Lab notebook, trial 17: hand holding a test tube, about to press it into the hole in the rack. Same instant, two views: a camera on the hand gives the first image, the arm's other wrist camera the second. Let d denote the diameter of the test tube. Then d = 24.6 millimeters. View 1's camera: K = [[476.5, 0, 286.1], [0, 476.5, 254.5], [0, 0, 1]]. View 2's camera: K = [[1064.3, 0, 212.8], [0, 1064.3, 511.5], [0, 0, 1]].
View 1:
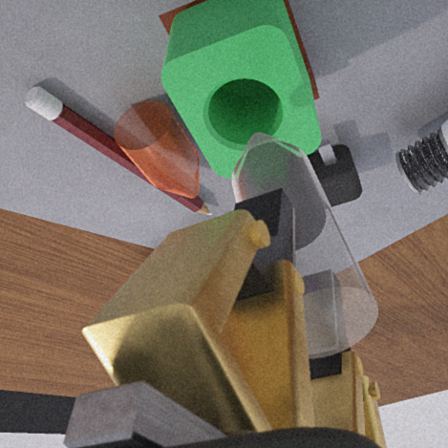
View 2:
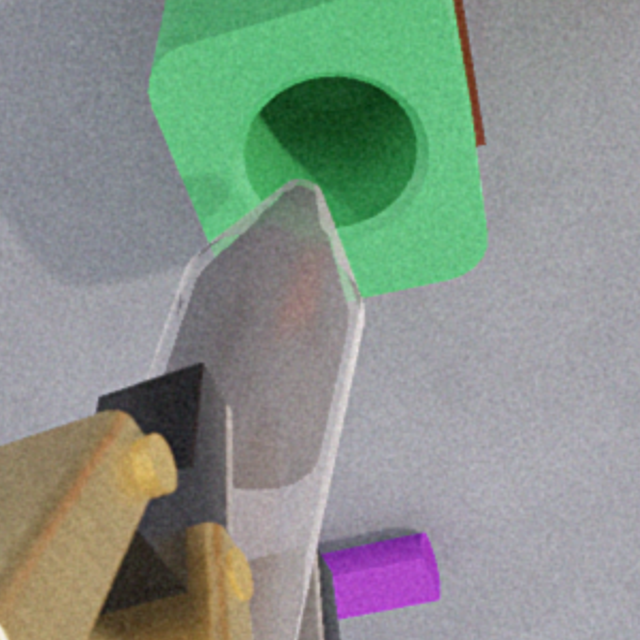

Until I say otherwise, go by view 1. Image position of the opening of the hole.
(246, 116)
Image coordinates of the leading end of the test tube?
(258, 140)
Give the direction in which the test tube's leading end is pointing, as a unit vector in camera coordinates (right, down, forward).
[-0.22, -0.68, 0.70]
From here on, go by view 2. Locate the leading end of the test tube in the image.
(301, 196)
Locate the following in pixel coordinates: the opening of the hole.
(329, 163)
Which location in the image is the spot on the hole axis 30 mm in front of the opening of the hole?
(328, 295)
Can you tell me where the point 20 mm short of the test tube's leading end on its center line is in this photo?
(274, 295)
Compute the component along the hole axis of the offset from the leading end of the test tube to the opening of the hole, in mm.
12
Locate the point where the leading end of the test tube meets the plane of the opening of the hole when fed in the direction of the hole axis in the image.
(303, 149)
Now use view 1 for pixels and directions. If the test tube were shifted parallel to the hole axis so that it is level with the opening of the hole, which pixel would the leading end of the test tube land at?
(257, 121)
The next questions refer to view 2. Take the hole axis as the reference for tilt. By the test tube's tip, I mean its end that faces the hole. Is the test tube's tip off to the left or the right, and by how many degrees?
The right, 9°
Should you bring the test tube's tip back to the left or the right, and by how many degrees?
The left, 9°
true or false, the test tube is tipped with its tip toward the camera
true
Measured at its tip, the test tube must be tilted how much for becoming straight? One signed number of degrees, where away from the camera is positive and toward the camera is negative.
+4°
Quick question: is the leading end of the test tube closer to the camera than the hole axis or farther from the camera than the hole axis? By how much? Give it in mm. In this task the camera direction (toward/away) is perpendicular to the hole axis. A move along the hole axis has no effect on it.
2 mm closer
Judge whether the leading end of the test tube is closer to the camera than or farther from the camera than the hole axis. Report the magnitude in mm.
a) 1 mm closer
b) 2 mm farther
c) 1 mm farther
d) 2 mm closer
d
